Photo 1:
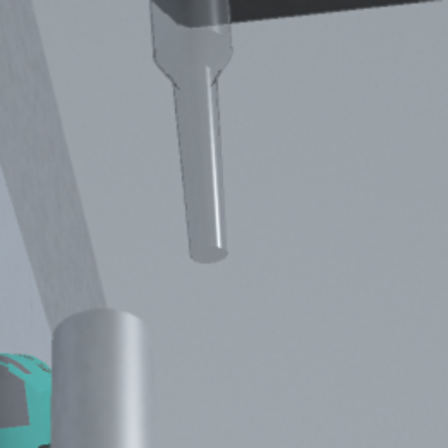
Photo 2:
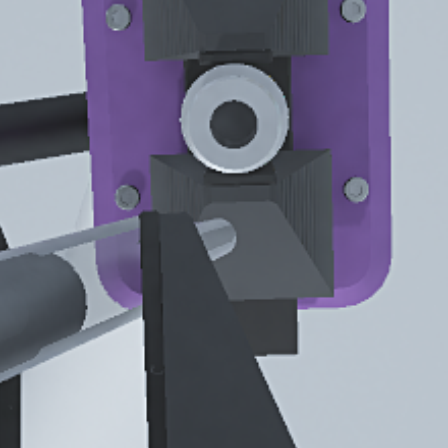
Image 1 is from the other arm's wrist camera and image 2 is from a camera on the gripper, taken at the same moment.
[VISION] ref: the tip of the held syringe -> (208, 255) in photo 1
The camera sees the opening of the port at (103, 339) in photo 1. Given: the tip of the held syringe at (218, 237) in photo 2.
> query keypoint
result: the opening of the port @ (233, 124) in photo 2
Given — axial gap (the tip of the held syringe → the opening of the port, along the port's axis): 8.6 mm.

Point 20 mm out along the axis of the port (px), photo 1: (102, 198)
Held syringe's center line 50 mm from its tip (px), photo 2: (35, 302)
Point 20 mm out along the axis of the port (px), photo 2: (233, 131)
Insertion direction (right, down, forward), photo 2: [0.00, -0.20, 0.98]
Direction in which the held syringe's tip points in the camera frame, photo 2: [0.27, -0.19, 0.94]
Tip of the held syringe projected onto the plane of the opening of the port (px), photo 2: (219, 228)
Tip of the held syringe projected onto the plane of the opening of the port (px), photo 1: (212, 318)
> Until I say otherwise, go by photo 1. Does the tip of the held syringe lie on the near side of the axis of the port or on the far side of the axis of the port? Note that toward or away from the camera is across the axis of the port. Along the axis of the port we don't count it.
Near side
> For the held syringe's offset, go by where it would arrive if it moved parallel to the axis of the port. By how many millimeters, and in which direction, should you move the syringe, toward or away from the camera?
3.1 mm away from the camera
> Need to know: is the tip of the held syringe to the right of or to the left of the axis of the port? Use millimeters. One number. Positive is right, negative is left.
+11.8
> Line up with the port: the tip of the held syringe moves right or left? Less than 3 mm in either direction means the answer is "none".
Left
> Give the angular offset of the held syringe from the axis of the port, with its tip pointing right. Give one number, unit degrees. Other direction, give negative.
+2
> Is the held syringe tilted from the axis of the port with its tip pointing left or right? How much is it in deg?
Right, 2°
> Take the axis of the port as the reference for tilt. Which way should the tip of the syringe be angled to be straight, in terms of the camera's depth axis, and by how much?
Toward the camera, 16°
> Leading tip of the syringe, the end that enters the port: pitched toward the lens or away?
Away
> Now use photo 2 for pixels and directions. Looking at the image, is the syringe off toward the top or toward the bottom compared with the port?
It's off toward the bottom of the image.
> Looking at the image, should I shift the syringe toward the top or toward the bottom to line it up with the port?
Shift it toward the top of the image.
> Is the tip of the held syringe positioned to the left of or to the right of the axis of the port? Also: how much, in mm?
Left, 1.7 mm
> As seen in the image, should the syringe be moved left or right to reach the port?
Right
